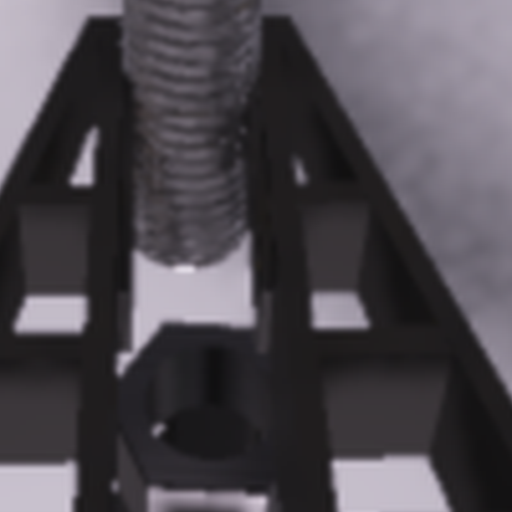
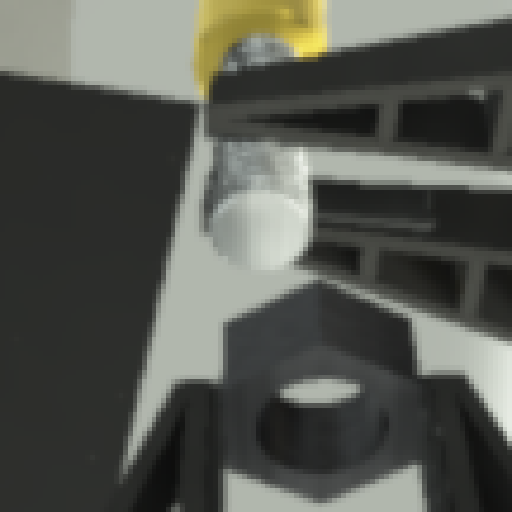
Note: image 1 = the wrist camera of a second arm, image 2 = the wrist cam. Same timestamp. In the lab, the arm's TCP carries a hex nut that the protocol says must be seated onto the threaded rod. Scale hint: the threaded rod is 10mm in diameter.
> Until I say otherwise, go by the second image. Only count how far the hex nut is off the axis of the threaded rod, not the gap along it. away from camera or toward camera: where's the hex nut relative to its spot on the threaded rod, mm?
away from camera, 2.7 mm
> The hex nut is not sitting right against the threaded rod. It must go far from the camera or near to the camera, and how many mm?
Near to the camera, by 2.7 mm.
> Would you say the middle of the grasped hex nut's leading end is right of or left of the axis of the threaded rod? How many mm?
5.0 mm right
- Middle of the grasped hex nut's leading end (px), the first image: [211, 400]
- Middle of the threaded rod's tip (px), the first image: [186, 225]
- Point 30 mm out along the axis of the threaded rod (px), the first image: [180, 448]
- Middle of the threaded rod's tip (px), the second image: [260, 232]
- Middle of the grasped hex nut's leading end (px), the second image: [318, 358]
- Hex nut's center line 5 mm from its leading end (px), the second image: [320, 398]
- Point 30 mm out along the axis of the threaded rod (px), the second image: [259, 465]
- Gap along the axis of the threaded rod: 15.3 mm
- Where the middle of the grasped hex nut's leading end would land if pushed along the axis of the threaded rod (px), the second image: [312, 253]
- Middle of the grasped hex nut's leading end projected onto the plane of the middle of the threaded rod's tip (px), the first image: [216, 277]
